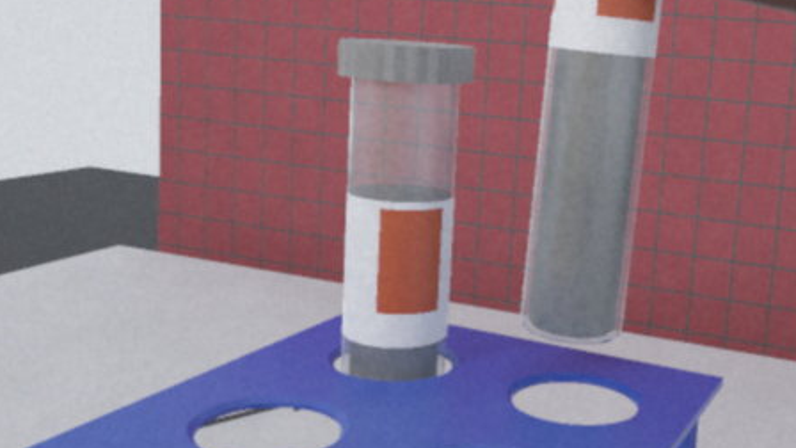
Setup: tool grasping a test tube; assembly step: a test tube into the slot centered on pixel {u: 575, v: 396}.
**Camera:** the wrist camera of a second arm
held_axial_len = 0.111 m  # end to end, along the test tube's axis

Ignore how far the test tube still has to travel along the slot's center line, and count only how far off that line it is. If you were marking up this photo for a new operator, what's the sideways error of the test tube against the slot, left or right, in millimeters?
Left, 1.9 mm

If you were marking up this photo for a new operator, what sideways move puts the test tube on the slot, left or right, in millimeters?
Right, 1.9 mm

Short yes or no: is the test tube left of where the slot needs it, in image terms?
Yes

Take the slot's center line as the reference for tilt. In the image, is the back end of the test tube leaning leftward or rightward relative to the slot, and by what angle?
Rightward, 2°

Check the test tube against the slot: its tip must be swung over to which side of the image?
Right

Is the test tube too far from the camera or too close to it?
Too far from the camera, by 16.3 mm.

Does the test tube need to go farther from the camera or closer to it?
Closer to the camera, by 16.3 mm.

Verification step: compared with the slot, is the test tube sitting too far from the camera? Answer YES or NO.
YES
